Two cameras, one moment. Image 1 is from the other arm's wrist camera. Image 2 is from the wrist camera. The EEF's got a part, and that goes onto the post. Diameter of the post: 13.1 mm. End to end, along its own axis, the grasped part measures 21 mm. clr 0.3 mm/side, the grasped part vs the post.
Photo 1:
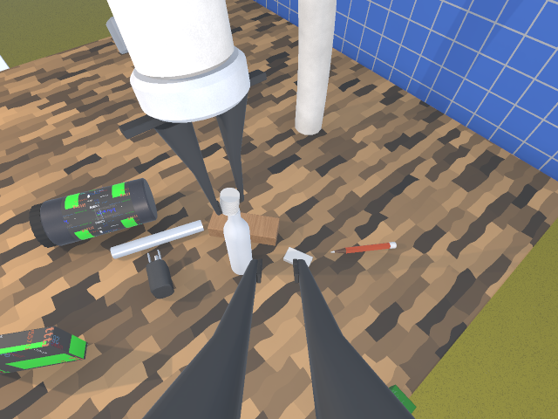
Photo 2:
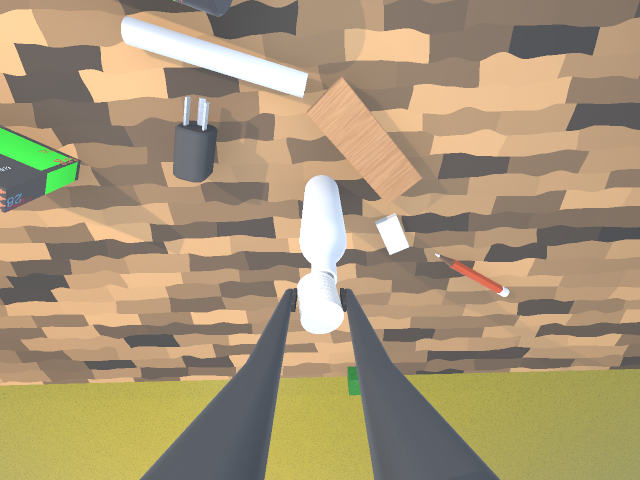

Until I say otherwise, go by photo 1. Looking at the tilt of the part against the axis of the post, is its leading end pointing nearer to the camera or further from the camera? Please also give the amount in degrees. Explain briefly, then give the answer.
If it were straight, the part would be seen about 36° from end-on
It's seen about 38° from end-on
Its back end leans 38 - 36 = 2° further from the camera, so its leading end points nearer to the camera
Answer: 2° nearer
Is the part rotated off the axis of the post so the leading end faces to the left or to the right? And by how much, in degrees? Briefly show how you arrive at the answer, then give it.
Leading end at (229, 208)
20 mm back along its center line: (229, 195)
If it were straight, that would be at (227, 196)
The difference has a component of 2.8 px to the right
At about 1.08 px/mm, that's 2.8 / 1.08 = 2.6 mm
Its back end leans asin(2.6 / 20) = 7° that way, so its leading end points to the left
Answer: 7° left
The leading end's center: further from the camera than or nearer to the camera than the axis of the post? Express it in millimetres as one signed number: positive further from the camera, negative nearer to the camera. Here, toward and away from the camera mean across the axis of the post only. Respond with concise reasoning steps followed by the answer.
Photo 1: leading end at (229, 208), post at (233, 210)
Photo 2: leading end at (316, 287), post at (324, 280)
Let g be the gap along the axis, d the offset away from photo 1's camera, and s the offset to the right in photo 1
s ≈ -3.6 mm
In photo 1 it looks 2.0 mm out along the axis: 0.58 g + 0.82 d + 0.01 s = 2.0
In photo 2 it looks 3.3 mm out along the axis: 0.59 g - 0.72 d + 0.37 s = 3.3
Solving: g = 5.8 mm, d = -1.6 mm
Answer: -1.6
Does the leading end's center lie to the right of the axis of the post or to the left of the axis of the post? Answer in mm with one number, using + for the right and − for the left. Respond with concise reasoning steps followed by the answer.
Leading end at (229, 208), post at (233, 210)
Gap along the axis ≈ 5.8 mm
Pushed straight on, it lands at (229, 211)
Its miss has a component of 3.6 px to the left
Scale that way ≈ 1.01 px/mm
Offset = 3.6 / 1.01 = 3.6 mm
Answer: -3.6
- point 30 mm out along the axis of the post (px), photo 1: (230, 191)
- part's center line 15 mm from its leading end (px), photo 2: (320, 308)
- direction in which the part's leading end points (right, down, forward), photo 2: [-0.14, -0.49, 0.86]
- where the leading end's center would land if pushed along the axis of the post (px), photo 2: (316, 280)
